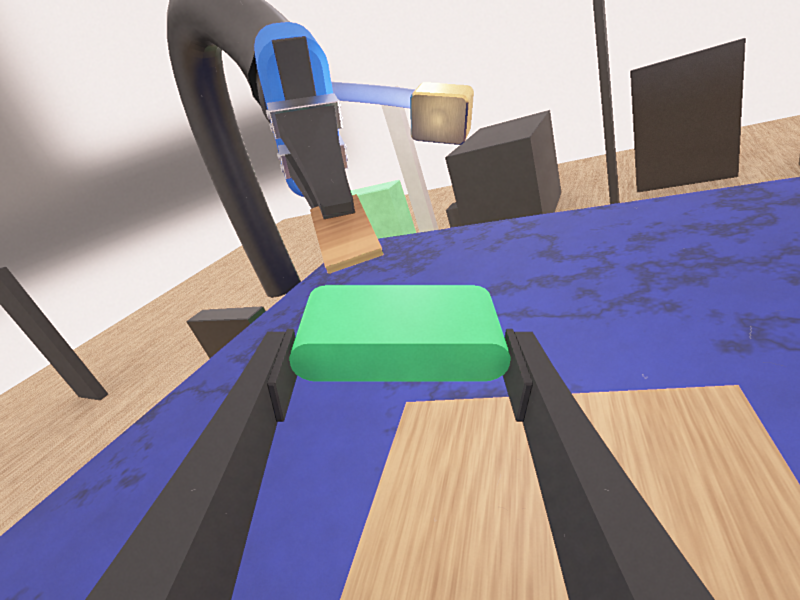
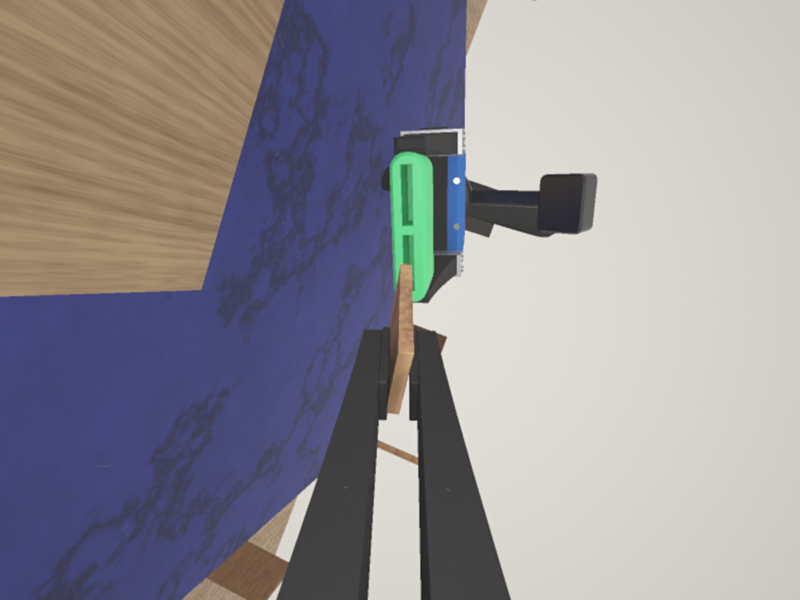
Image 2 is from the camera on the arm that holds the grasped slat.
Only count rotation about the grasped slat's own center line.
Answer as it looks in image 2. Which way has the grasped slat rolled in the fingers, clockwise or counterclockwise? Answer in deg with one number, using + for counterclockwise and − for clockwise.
-8
